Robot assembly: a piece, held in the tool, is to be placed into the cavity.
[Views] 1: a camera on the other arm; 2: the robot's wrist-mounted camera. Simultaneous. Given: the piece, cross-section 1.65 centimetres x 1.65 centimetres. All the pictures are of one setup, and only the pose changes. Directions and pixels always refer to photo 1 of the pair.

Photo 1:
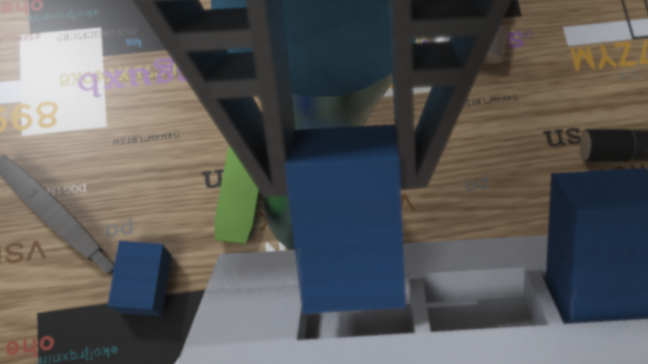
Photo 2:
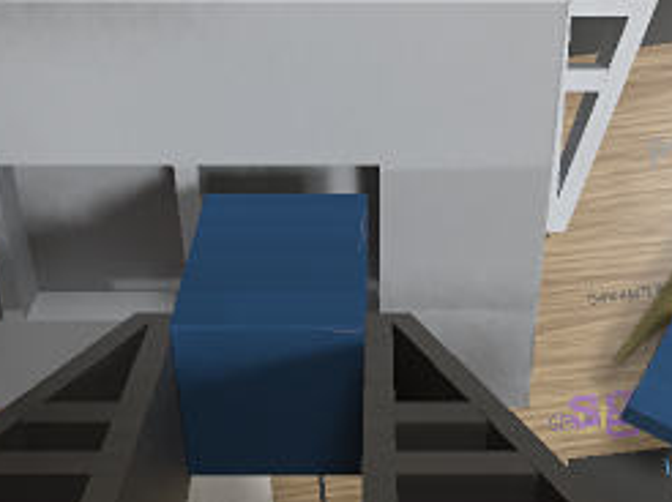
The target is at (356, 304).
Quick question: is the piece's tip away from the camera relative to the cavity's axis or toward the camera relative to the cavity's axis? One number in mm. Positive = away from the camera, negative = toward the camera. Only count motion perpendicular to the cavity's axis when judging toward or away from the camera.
0.0

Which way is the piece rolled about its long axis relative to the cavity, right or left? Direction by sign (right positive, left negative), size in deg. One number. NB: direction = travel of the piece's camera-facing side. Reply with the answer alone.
0

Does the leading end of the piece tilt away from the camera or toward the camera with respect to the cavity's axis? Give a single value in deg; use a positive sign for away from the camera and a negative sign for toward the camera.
0

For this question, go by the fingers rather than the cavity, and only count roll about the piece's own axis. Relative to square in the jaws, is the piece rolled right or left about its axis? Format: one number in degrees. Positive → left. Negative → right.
0

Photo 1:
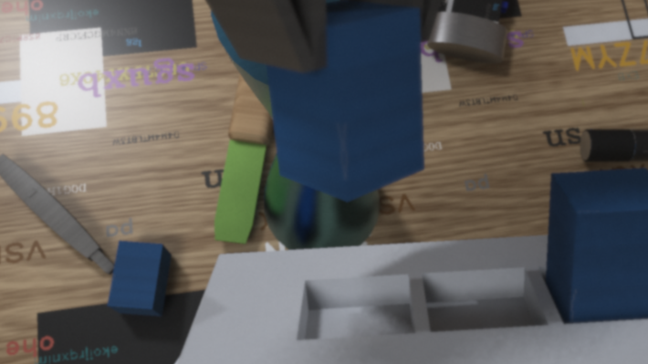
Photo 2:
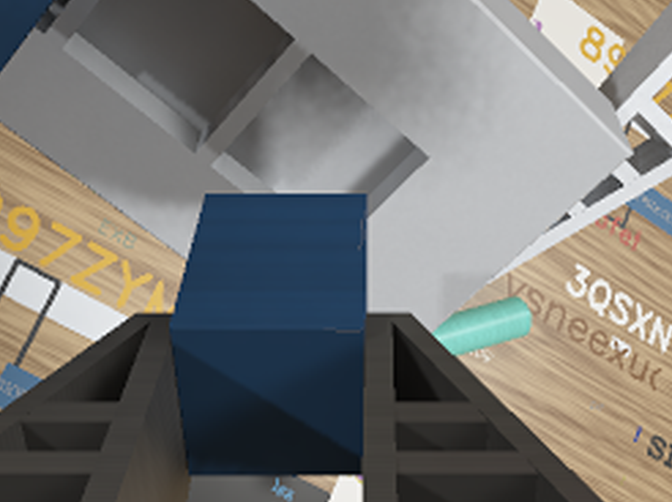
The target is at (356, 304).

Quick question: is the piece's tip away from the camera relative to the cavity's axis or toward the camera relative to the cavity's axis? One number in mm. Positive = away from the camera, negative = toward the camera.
2.4

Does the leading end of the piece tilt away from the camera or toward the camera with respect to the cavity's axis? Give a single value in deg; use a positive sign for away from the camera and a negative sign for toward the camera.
0

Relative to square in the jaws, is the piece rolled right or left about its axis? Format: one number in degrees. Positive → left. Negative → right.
0

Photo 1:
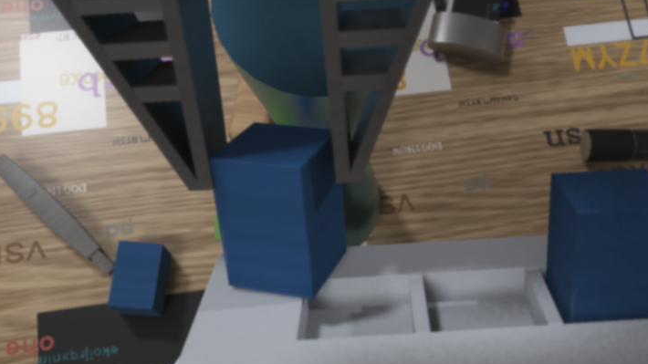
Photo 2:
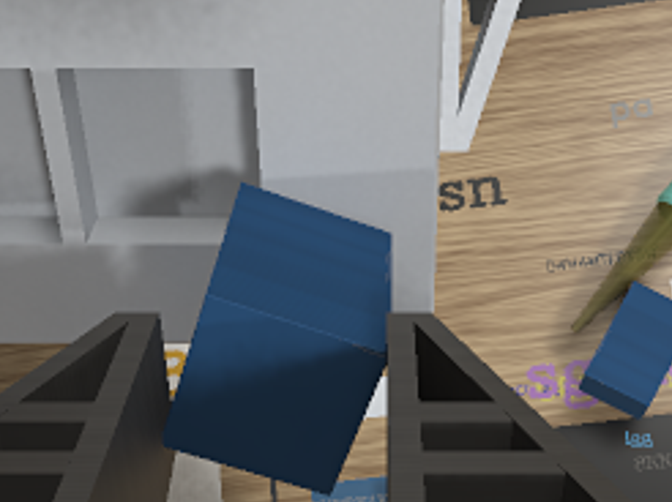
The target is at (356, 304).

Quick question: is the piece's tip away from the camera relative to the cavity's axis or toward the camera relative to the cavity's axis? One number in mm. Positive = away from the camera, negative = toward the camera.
13.9

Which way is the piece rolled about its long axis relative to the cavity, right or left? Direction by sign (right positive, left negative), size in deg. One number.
-20

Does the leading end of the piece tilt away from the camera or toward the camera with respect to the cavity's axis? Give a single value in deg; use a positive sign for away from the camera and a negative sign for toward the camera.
4

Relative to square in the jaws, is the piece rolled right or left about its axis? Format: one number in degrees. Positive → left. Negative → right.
20
